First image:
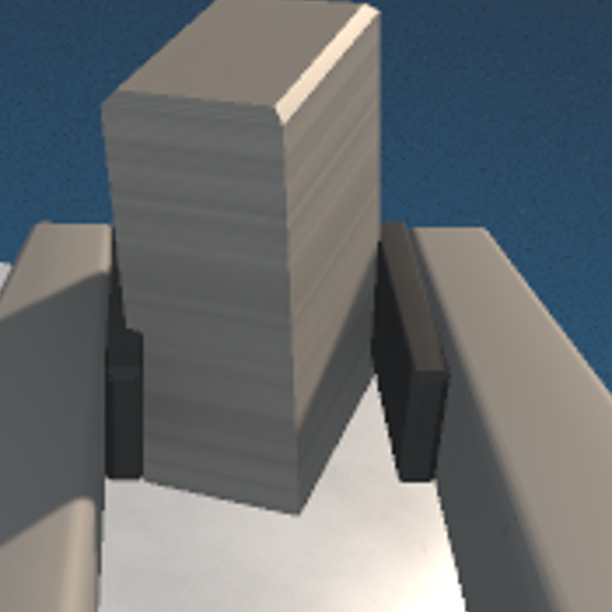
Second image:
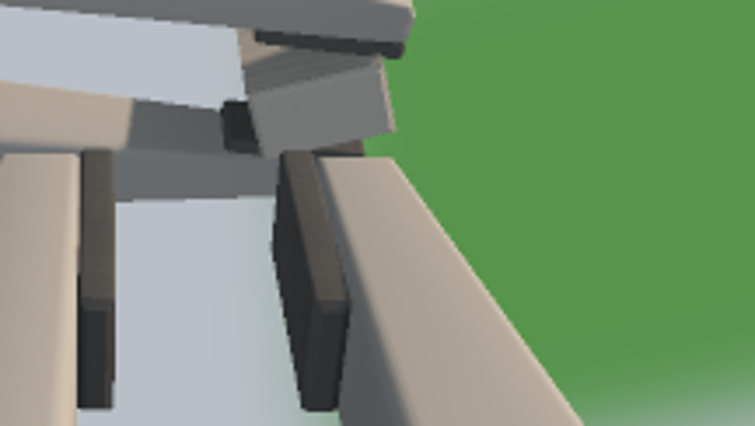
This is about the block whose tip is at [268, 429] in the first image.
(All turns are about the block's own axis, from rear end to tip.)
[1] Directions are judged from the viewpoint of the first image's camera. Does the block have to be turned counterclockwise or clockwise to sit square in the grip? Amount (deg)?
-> 24° counterclockwise

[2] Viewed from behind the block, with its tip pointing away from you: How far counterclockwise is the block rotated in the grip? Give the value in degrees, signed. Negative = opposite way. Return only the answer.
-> -24
